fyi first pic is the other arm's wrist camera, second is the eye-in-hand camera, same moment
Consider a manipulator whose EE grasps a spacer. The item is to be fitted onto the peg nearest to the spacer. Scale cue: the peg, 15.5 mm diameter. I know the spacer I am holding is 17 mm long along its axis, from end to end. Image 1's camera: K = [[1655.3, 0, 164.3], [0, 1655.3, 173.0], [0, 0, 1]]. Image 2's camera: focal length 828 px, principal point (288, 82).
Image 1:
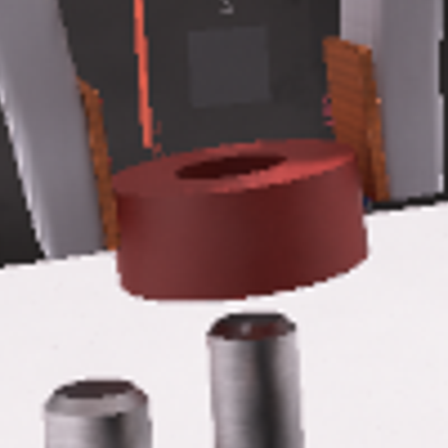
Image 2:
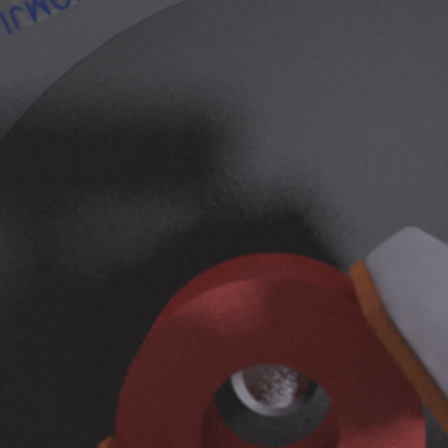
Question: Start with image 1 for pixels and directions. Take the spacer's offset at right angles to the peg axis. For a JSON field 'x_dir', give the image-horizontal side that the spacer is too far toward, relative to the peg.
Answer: left
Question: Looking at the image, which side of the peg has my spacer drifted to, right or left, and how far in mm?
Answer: Left, 0.8 mm
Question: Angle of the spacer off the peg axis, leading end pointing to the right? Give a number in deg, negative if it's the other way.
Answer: 4
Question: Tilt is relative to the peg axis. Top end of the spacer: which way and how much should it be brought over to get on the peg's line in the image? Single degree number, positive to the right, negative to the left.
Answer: 4°
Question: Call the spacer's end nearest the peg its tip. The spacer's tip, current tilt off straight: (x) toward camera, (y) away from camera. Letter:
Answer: y
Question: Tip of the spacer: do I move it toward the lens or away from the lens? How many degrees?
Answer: Toward the lens, 4°
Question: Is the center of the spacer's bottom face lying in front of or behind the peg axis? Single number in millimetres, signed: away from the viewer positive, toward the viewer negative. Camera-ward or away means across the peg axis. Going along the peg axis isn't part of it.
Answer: 0.2
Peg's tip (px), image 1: (251, 318)
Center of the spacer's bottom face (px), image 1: (243, 267)
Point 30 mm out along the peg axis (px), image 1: (241, 141)
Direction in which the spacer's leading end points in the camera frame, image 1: [0.14, 0.97, 0.18]
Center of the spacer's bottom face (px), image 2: (272, 387)
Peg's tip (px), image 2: (276, 372)
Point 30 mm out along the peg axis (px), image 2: (283, 430)
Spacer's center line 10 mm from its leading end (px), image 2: (271, 412)
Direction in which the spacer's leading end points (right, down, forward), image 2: [0.00, 0.00, 1.00]
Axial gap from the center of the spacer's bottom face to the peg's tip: 8.8 mm
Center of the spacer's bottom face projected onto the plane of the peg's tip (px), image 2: (271, 372)
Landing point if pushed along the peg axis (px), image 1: (246, 318)
